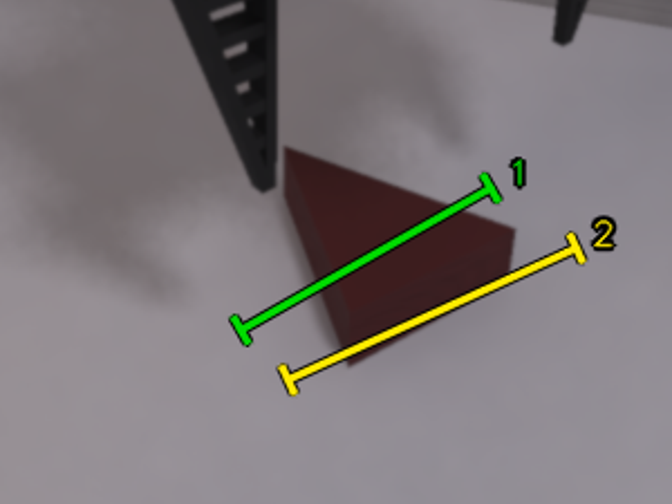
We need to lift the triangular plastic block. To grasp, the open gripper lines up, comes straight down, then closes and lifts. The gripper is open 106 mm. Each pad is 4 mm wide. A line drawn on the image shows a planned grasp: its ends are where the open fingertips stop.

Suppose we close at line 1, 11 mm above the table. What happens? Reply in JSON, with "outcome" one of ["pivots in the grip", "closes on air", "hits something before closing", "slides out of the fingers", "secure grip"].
{"outcome": "secure grip"}
